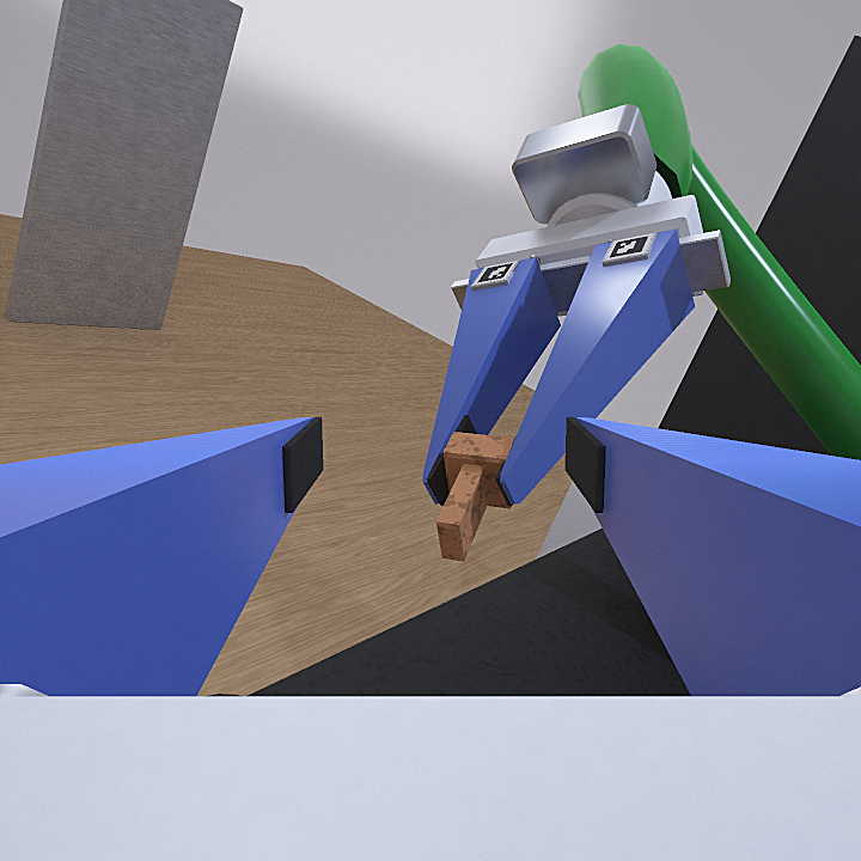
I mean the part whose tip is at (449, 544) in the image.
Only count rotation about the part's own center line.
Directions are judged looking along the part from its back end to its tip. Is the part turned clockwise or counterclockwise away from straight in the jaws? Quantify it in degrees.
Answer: counterclockwise, 15.5°

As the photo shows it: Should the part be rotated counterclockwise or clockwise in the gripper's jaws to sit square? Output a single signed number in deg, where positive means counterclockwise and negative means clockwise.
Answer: 15.5

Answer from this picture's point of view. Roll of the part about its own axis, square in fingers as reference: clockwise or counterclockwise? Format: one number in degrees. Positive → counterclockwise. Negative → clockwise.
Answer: -15.5

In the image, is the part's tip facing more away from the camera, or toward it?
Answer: toward
